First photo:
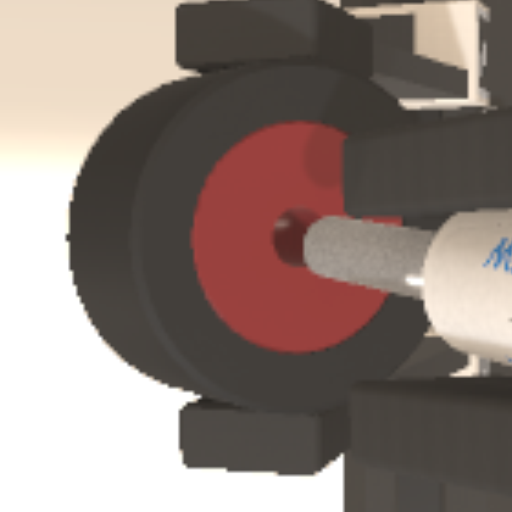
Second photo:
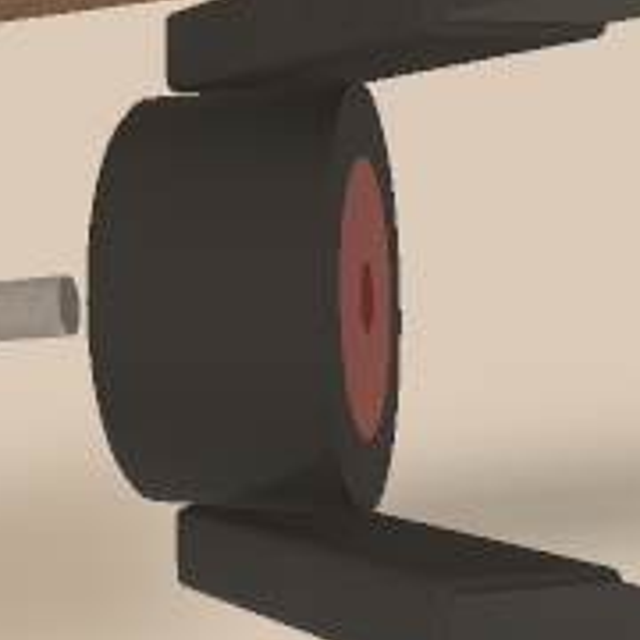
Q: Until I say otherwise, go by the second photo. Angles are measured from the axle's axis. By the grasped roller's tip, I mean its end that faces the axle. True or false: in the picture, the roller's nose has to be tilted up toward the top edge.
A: False
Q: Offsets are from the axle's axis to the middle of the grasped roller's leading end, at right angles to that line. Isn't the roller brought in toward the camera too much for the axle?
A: Yes
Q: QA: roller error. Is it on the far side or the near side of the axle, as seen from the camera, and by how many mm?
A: Near side, 1.6 mm
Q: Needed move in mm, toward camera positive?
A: -1.6 mm
